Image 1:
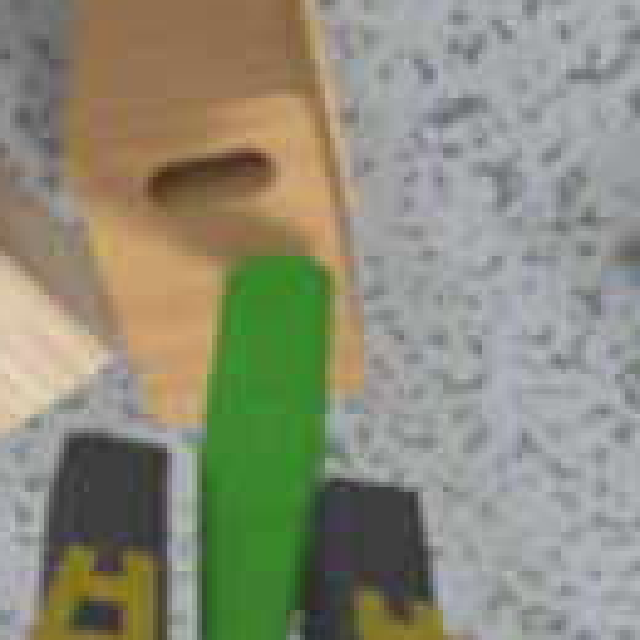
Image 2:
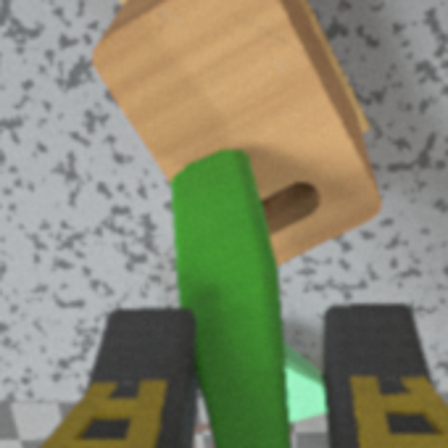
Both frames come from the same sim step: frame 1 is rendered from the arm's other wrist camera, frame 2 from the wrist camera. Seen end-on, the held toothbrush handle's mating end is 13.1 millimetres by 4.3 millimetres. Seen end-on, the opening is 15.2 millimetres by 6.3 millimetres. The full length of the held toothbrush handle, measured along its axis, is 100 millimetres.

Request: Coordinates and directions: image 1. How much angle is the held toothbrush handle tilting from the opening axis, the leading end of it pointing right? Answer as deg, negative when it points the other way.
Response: 6
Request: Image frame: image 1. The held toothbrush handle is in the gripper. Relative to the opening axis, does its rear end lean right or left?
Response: left
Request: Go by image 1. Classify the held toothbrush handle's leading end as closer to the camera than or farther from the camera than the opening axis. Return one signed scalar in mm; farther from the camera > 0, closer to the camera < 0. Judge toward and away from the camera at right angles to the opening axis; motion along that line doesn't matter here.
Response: 11.8
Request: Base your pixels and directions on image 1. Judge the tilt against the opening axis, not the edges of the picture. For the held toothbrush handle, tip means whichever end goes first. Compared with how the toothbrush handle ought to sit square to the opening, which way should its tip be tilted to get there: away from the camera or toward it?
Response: Toward it
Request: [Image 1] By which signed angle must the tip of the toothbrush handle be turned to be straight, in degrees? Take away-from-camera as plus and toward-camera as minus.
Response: -5°
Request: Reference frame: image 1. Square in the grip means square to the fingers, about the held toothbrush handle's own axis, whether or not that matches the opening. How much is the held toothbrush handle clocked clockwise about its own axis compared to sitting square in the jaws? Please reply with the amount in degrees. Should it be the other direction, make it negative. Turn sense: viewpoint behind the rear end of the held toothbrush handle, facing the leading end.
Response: -20
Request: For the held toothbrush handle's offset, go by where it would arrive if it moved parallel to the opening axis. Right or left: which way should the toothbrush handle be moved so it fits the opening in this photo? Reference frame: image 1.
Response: left
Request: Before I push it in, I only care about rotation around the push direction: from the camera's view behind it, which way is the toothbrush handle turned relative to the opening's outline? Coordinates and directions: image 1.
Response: Clockwise
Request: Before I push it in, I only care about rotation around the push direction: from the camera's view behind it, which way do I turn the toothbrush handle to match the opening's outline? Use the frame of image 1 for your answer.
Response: Counterclockwise
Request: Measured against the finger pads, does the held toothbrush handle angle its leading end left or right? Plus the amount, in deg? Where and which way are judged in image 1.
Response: right, 7°
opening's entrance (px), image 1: (211, 179)
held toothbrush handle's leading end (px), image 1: (280, 262)
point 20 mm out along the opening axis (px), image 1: (214, 287)
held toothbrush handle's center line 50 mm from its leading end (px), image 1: (252, 548)
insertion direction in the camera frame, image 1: [-0.02, -0.70, 0.71]
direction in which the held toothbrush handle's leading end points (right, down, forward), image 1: [0.08, -0.64, 0.76]
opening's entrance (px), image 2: (277, 212)
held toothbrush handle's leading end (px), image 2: (208, 163)
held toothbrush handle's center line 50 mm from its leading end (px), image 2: (238, 347)
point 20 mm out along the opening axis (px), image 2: (279, 269)
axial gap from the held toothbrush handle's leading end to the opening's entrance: 0.6 mm
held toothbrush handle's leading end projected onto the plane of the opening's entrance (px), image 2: (208, 161)
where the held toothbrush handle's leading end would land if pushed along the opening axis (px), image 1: (279, 260)
